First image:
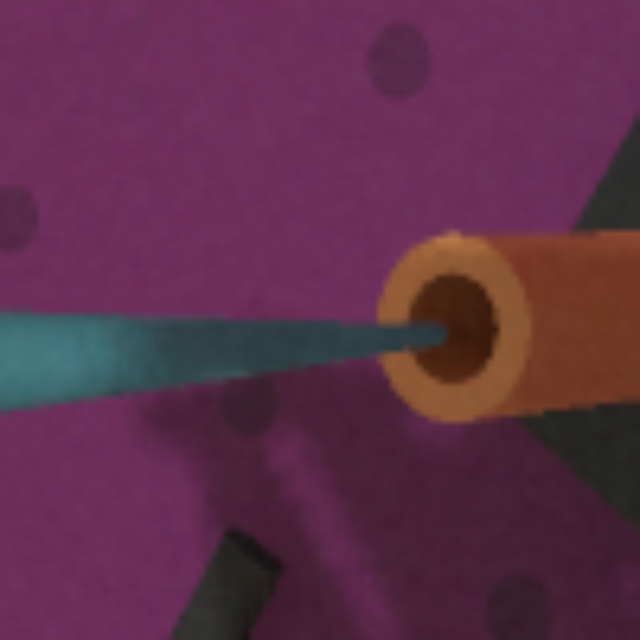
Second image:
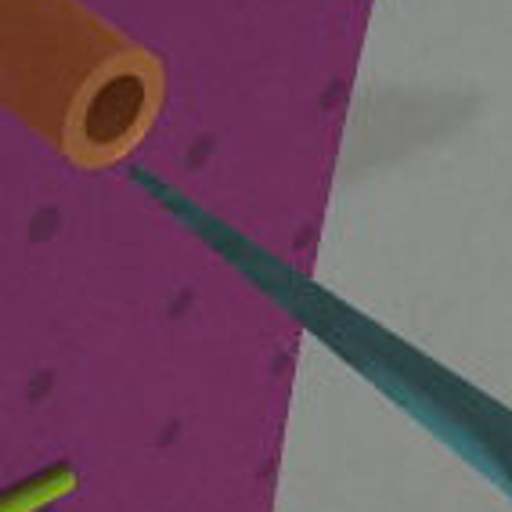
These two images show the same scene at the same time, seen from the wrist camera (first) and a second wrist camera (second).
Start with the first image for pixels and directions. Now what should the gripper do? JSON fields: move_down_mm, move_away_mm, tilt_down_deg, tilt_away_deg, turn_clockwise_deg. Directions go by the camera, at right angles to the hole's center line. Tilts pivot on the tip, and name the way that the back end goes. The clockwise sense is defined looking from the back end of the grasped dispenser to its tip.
{"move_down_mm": -0.3, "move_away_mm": 3.2, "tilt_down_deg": 0, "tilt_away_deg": 0, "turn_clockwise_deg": 0}
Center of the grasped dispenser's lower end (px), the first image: [439, 334]
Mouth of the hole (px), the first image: [451, 328]
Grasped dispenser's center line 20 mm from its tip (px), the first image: [235, 348]
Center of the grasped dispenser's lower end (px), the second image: [132, 169]
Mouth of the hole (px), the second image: [114, 109]
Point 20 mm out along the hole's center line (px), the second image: [264, 221]
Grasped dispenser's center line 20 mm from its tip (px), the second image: [292, 290]
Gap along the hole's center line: 6 mm
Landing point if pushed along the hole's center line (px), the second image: [88, 134]
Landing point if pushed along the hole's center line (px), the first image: [495, 330]
